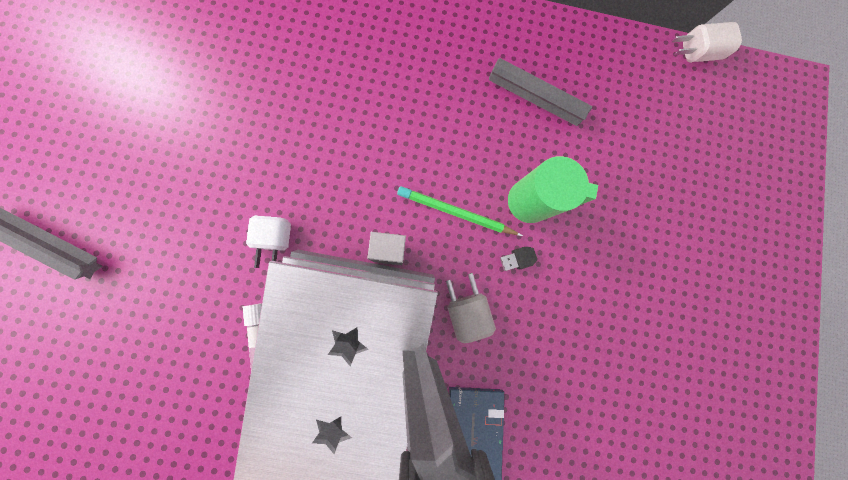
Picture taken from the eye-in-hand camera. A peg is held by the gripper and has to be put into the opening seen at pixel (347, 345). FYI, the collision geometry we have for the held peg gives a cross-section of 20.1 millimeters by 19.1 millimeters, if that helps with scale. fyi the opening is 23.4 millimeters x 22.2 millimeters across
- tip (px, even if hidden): [417, 360]
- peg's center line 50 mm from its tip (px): [426, 406]
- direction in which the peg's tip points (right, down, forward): [-0.08, 0.01, 1.00]
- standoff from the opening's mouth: 1.9 mm
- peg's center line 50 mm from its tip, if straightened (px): [420, 416]
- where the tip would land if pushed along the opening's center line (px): [417, 358]

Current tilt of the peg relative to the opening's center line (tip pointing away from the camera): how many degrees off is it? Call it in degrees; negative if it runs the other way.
+5.0

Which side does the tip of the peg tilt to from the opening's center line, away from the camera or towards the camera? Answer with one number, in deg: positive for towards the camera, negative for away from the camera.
-5.0

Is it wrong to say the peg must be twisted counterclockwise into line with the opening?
Yes

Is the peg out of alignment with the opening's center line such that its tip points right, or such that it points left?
left

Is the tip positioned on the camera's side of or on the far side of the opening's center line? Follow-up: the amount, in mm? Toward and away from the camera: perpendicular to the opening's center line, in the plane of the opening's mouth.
far side, 0.1 mm

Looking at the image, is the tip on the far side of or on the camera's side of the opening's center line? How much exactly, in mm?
far side, 0.1 mm
